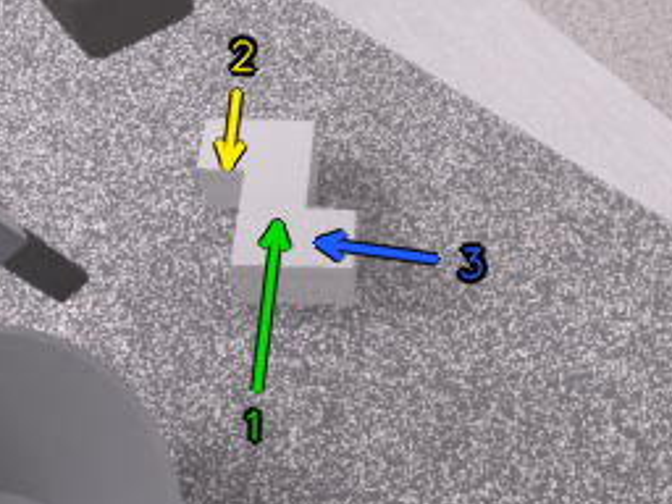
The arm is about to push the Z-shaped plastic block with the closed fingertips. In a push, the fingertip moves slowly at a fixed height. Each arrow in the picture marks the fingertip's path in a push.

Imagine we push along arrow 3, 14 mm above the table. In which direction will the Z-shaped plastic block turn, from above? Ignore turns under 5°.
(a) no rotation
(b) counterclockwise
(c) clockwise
c

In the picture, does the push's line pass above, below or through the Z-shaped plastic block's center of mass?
Below it

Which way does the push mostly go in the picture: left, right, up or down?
left

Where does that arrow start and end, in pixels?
From (435, 259) to (319, 242)
